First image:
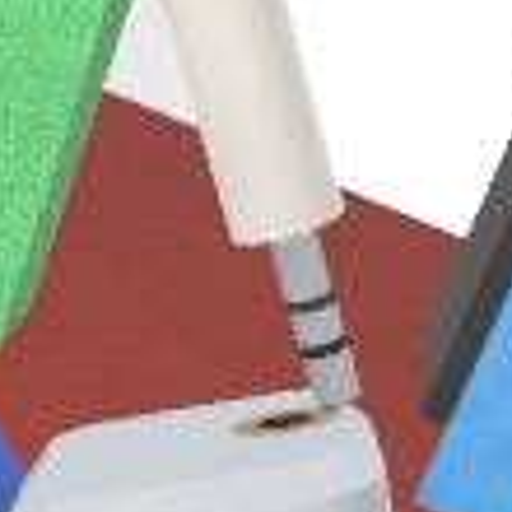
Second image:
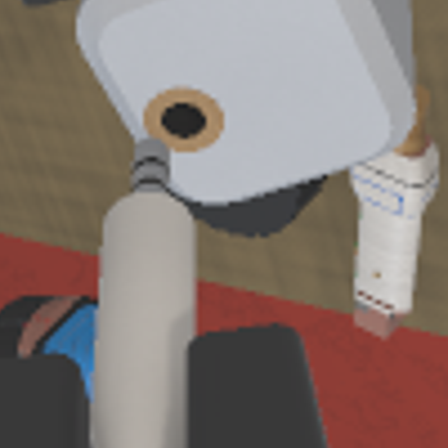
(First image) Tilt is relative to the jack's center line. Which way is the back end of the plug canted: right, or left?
It's canted left.

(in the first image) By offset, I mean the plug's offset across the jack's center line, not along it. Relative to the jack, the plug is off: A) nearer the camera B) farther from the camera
B

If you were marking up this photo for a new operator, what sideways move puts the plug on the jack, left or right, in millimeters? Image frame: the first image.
Left, 4.3 mm

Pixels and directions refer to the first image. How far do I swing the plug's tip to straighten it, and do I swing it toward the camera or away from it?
7°, toward the camera
